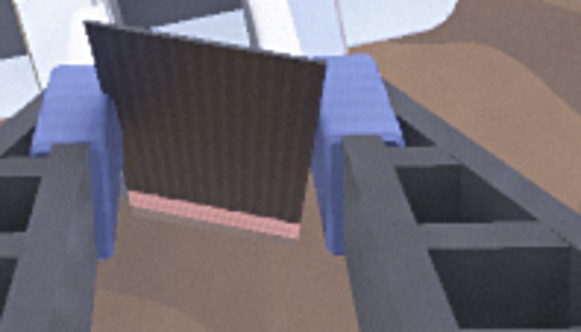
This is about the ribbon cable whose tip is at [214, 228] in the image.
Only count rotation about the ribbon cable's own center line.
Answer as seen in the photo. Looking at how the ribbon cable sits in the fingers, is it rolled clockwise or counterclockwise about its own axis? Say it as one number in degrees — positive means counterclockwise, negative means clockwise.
-13

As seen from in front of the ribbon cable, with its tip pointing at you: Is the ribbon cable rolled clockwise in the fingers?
No

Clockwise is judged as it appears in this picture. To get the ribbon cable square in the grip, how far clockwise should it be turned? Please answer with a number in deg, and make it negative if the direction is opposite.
-13

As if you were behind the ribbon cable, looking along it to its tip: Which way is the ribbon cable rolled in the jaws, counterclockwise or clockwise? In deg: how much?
Clockwise, 13°
